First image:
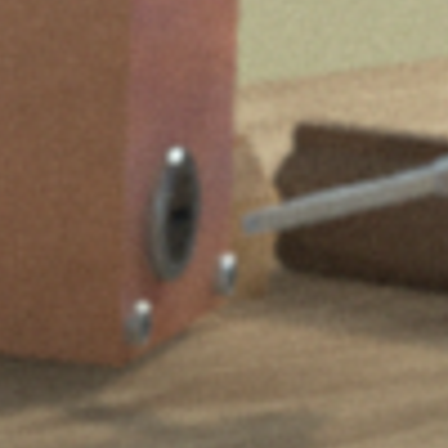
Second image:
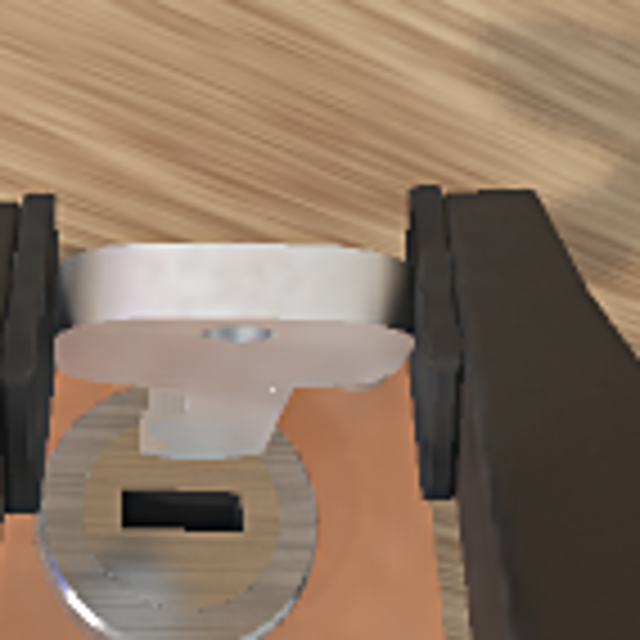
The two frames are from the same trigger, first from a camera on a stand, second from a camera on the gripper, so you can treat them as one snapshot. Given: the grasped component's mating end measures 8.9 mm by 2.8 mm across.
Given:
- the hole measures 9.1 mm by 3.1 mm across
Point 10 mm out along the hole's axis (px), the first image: (241, 222)
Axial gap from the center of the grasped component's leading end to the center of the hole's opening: 10.0 mm
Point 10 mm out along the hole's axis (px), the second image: (212, 447)
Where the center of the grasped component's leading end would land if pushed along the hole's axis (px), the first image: (182, 218)
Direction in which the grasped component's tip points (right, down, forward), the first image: [-0.92, 0.24, 0.32]

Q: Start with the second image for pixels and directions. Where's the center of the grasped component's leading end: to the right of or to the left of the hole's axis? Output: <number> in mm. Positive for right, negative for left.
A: -1.2
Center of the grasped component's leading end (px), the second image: (197, 439)
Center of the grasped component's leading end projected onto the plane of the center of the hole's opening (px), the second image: (167, 502)

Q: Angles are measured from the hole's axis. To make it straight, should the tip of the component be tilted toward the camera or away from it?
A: The tip should be tilted 20° toward the camera.

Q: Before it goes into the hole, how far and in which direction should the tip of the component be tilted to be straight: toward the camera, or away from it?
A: 20° toward the camera

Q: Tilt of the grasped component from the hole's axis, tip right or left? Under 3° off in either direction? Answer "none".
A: none
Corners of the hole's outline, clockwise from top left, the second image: (121, 488), (241, 493), (242, 533), (121, 528)
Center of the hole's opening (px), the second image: (182, 510)
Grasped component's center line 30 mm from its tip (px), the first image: (434, 179)
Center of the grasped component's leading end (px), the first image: (244, 224)
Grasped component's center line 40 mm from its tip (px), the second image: (233, 320)
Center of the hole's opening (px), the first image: (180, 215)
